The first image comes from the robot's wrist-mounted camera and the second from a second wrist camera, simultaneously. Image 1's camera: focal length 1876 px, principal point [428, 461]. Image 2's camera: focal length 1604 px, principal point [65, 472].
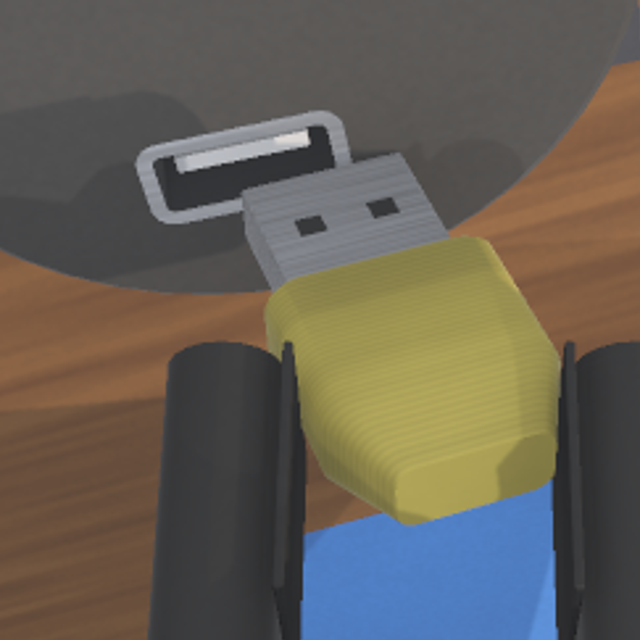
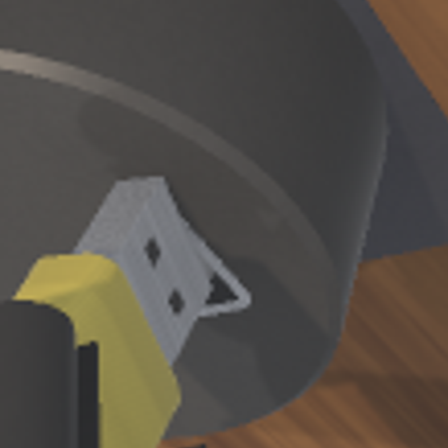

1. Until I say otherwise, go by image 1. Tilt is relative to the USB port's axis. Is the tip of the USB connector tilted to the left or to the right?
The tip is tilted to the left.
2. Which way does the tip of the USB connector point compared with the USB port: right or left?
Left
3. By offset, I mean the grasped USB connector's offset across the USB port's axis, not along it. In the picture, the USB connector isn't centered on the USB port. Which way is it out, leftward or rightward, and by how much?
Rightward, 5.2 mm
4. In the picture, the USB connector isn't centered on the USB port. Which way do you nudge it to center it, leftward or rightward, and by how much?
Leftward, 5.2 mm
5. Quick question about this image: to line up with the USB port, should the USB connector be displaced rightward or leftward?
It should be displaced leftward.
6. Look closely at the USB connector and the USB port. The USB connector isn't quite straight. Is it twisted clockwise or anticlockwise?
clockwise
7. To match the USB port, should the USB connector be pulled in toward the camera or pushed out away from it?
Pulled in
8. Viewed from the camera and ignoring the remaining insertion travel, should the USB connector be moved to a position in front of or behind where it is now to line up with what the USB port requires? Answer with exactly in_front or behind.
in_front
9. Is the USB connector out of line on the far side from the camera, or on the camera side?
On the far side from the camera, 2.0 mm.
